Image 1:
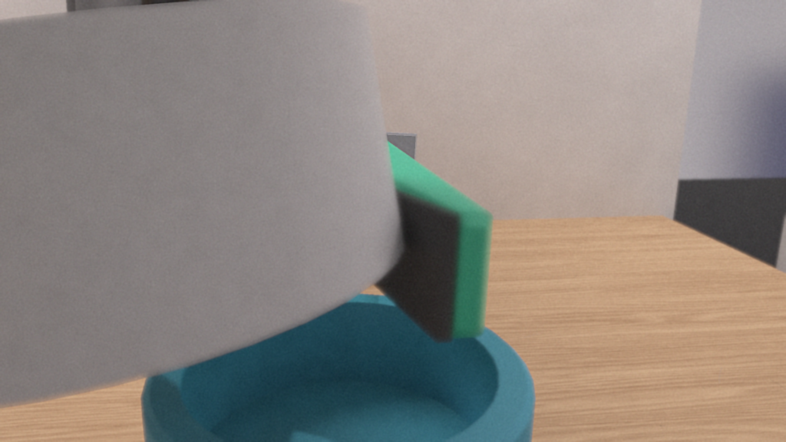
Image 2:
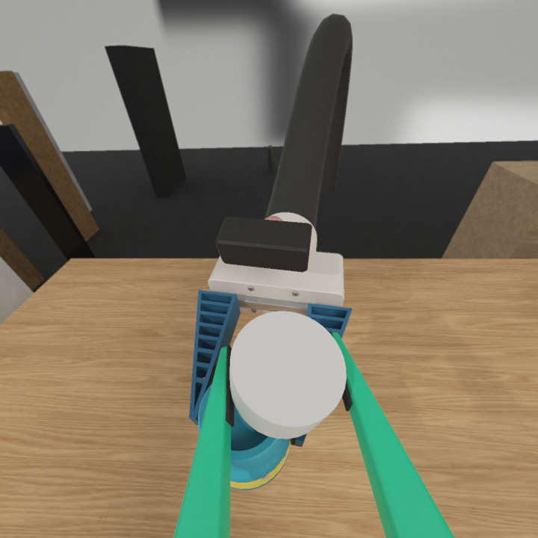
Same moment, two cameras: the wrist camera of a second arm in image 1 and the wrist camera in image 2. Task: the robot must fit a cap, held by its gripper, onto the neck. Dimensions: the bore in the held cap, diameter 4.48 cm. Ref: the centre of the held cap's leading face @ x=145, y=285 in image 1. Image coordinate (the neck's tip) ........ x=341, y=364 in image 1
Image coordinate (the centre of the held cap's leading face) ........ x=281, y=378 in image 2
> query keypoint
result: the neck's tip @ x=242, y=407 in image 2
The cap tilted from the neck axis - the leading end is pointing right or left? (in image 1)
right
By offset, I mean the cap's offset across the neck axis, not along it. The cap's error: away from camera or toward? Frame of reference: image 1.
Toward the camera.
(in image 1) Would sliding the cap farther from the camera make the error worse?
No
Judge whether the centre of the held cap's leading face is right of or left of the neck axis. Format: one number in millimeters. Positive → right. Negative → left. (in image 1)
-19.3
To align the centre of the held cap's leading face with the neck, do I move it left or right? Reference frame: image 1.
right
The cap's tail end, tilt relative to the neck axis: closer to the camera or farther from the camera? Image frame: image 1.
farther
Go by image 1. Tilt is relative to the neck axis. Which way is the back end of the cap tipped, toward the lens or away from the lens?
Away from the lens
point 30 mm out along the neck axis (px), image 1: x=341, y=99
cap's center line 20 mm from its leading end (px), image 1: x=93, y=67
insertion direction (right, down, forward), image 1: [-0.02, 0.96, 0.28]
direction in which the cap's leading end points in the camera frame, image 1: [0.16, 0.97, 0.19]
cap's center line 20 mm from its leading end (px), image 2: x=288, y=360
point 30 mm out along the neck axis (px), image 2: x=235, y=376
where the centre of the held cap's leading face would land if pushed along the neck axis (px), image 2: x=281, y=392
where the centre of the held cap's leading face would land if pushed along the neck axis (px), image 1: x=157, y=416
